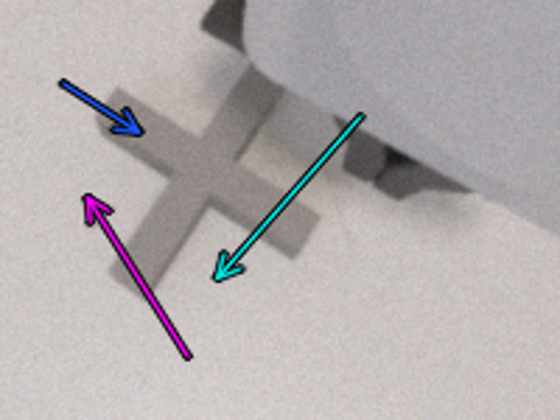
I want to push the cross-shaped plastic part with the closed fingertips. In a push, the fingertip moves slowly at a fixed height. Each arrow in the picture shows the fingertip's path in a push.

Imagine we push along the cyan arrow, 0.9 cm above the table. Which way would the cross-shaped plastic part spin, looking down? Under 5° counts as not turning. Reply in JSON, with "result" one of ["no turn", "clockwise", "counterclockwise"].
{"result": "clockwise"}
